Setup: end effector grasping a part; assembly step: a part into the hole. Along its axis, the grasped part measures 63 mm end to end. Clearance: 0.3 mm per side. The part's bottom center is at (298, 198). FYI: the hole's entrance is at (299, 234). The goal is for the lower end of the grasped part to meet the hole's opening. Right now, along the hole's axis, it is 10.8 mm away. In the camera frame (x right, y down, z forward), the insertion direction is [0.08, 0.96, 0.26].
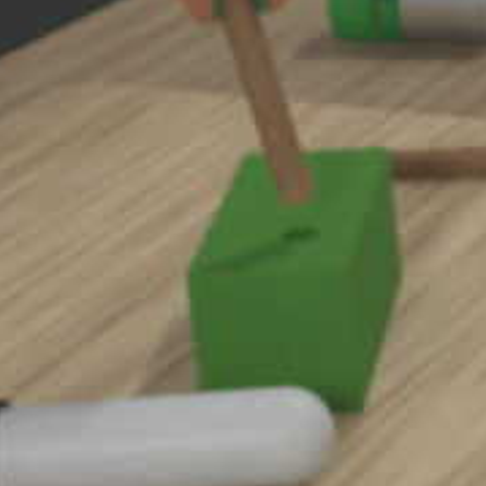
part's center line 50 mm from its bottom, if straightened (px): (276, 8)
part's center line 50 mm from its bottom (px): (238, 12)
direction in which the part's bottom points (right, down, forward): [0.26, 0.94, 0.23]

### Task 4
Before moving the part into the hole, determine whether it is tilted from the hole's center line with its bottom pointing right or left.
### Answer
right

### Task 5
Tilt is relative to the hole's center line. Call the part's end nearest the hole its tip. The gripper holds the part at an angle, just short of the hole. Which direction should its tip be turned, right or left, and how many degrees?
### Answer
Left, 11 degrees
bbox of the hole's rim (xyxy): [280, 226, 318, 242]
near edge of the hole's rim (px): (300, 241)
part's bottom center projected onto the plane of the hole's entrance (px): (303, 238)
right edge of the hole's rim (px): (318, 231)
